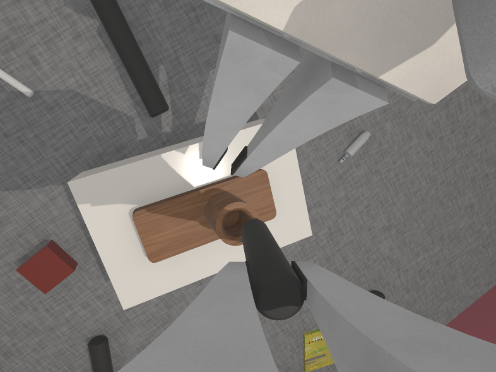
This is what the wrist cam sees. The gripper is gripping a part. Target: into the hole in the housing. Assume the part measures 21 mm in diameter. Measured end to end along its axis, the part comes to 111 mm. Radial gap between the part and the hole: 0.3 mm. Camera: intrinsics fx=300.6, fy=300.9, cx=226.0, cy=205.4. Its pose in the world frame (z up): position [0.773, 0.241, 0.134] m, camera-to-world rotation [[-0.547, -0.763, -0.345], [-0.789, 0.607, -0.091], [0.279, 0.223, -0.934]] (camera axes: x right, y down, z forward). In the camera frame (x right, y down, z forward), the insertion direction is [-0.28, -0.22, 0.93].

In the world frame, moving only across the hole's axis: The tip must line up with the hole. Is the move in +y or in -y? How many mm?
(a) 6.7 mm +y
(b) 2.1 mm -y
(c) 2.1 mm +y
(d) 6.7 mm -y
a

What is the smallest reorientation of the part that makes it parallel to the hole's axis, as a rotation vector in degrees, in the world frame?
[11, -13, 0]

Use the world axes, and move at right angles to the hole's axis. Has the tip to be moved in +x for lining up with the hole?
Yes

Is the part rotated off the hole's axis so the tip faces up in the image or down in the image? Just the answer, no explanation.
Down

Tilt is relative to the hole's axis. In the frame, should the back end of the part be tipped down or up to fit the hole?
down

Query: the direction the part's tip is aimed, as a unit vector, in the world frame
[-0.22, -0.18, -0.96]

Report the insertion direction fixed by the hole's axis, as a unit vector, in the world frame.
[0.00, 0.00, -1.00]

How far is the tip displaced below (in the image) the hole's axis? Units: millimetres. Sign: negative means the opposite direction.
6.4

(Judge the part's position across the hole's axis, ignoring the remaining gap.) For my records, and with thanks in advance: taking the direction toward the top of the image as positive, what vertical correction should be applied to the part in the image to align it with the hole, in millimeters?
+6.4 mm

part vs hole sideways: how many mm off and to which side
12.6 mm, right

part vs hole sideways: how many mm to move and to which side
12.6 mm, left

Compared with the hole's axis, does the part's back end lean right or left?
Left

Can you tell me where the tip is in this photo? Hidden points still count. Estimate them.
x=254, y=231

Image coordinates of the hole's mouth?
x=237, y=224

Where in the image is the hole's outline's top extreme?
x=237, y=210

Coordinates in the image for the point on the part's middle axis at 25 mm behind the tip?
x=257, y=240

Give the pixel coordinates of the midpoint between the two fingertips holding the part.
x=269, y=269

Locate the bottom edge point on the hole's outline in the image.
x=237, y=237

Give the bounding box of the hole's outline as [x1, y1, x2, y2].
[224, 210, 251, 237]

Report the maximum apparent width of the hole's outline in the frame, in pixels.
29

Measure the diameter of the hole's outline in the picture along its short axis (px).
26

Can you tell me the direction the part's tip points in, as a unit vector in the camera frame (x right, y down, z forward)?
[0.00, -0.15, 0.99]

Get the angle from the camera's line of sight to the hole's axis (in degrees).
24.8

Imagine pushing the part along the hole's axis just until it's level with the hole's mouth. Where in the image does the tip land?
x=253, y=230

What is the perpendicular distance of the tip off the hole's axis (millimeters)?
14.2
